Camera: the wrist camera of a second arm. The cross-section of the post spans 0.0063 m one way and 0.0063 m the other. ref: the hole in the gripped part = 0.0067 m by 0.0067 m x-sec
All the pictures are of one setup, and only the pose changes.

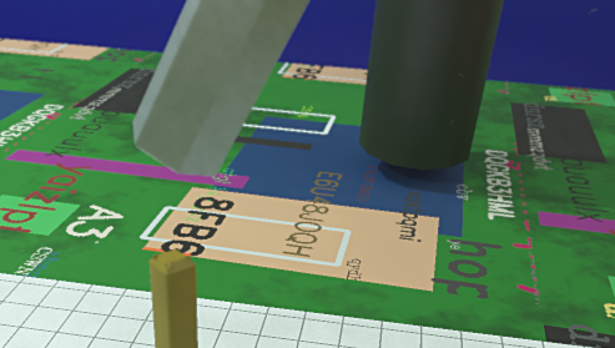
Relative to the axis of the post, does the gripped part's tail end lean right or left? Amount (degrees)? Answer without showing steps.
Right, 26°
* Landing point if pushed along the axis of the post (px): [179, 284]
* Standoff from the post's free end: 24 mm

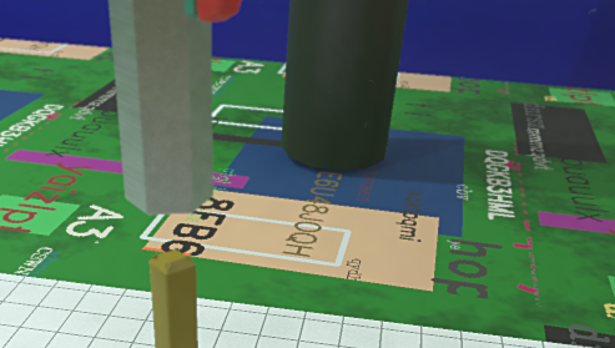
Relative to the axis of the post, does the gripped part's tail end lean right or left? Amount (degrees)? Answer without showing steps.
0°
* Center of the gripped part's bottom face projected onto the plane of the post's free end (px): [172, 256]
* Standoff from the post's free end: 11 mm

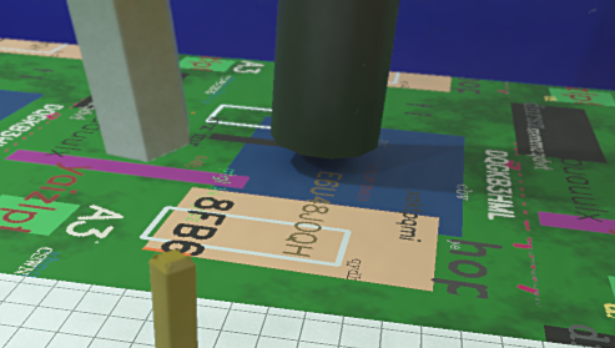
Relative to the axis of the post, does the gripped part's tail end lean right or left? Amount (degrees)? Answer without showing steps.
Left, 7°
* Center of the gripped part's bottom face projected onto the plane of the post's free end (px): [156, 262]
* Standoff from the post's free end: 23 mm

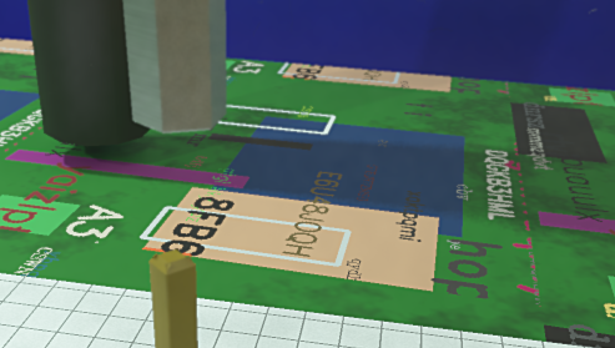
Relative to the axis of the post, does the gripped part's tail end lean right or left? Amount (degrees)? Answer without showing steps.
Left, 1°
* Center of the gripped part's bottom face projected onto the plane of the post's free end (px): [185, 260]
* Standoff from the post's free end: 26 mm

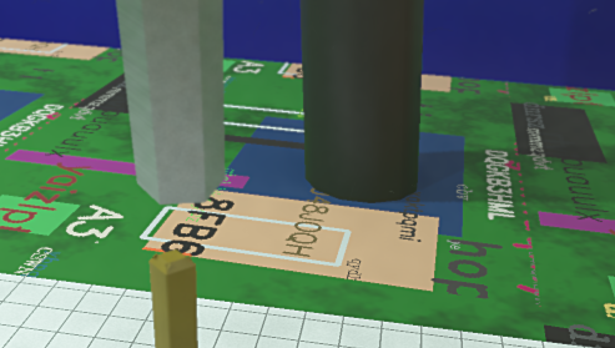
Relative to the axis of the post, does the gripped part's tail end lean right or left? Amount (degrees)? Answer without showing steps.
Left, 1°
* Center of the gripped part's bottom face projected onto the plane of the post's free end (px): [183, 252]
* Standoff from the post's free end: 14 mm

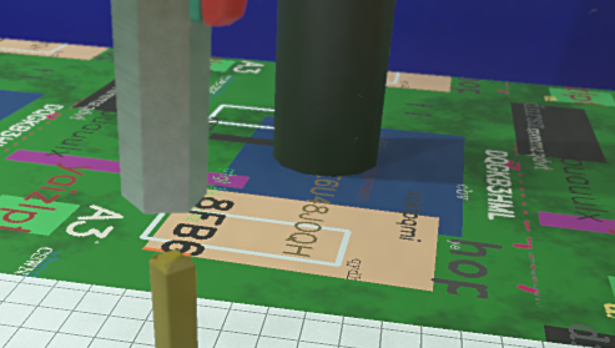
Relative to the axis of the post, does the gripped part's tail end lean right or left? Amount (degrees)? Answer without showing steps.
Right, 2°
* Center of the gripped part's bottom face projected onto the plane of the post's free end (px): [167, 246]
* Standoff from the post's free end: 10 mm
